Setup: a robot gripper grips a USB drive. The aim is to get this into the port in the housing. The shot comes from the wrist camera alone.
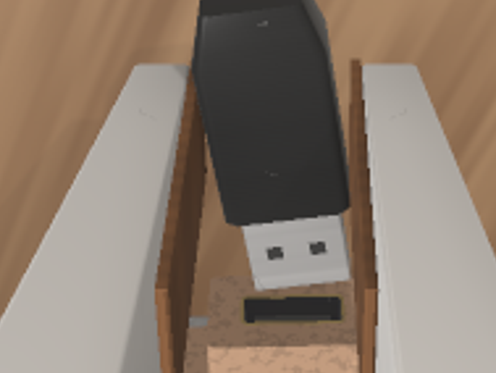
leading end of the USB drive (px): [303, 275]
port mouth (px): [292, 309]
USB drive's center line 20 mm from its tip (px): [278, 143]
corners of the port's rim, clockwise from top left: [244, 298], [340, 296], [342, 320], [243, 322]
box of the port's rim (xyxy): [243, 296, 342, 322]
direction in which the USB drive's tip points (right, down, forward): [0.15, 0.83, 0.53]
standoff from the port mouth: 4 mm
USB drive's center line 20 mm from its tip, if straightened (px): [303, 141]
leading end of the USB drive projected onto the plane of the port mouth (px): [303, 299]
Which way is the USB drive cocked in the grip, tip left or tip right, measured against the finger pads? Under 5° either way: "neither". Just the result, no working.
right
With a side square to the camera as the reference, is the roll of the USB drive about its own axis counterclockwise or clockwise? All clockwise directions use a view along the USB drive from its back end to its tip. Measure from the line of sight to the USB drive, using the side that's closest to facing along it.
clockwise
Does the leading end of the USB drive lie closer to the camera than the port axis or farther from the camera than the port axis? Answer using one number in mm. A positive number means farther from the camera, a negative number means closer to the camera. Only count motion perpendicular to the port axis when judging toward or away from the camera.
2
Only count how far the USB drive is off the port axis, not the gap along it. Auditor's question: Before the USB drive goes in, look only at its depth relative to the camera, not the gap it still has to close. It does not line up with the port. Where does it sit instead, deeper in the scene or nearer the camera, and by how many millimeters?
Deeper in the scene, 2 mm
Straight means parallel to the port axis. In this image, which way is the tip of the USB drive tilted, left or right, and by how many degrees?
Right, 8 degrees
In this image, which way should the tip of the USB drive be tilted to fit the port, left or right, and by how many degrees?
Left, 8 degrees
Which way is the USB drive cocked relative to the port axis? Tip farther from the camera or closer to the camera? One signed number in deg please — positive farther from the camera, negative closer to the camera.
0
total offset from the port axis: 2 mm
